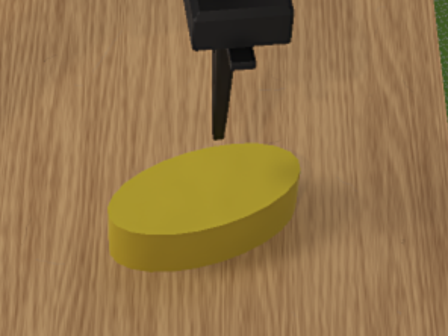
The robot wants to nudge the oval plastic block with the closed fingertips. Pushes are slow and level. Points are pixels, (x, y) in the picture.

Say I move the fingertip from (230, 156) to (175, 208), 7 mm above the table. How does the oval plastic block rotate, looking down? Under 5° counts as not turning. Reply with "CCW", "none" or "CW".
CCW
